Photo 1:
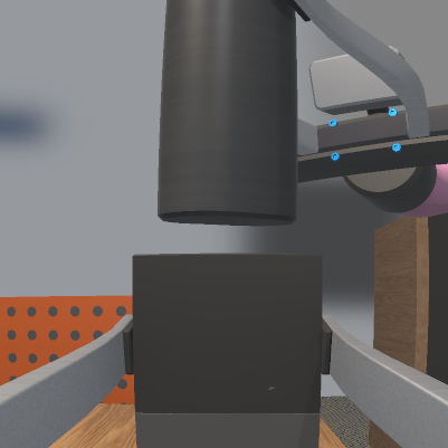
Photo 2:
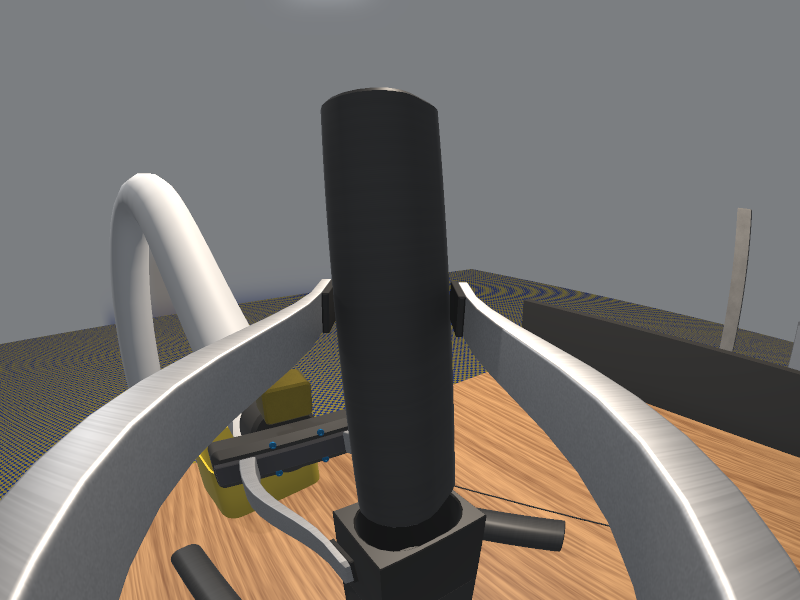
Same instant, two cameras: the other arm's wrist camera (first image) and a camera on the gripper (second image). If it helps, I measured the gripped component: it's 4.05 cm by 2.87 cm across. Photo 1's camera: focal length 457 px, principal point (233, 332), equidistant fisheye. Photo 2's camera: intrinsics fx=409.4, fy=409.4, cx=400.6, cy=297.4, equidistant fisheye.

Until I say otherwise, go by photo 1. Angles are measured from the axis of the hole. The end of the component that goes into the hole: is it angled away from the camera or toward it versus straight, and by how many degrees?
Away from the camera, 5°
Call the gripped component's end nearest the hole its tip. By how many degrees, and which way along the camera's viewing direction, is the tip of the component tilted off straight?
5° away from the camera
